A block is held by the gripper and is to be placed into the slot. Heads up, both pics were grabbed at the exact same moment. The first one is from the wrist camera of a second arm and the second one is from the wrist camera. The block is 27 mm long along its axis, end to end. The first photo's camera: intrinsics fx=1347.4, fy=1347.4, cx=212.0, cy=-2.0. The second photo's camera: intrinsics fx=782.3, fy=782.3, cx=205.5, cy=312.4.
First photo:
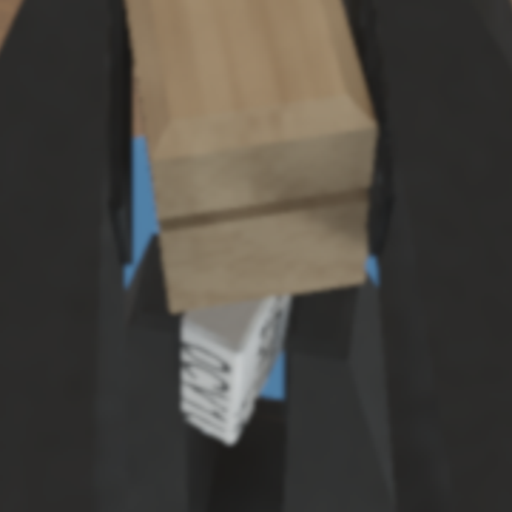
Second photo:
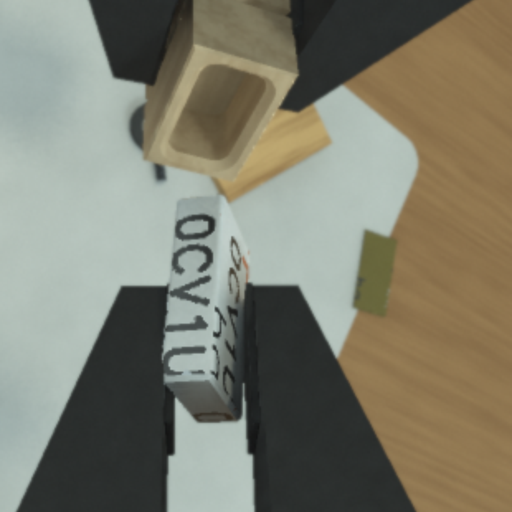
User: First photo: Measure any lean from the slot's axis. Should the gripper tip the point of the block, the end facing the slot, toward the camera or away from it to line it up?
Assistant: Away from it

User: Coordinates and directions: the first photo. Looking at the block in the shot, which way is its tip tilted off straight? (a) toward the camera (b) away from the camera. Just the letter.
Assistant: a

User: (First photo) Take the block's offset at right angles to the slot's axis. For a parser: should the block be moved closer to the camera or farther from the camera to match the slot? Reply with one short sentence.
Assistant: It should be moved closer to the camera.

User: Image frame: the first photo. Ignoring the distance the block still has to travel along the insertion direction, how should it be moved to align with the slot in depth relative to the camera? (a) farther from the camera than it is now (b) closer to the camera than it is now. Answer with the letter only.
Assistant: b

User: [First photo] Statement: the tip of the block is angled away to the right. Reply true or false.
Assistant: true

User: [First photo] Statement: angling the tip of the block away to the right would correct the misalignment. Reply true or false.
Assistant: false
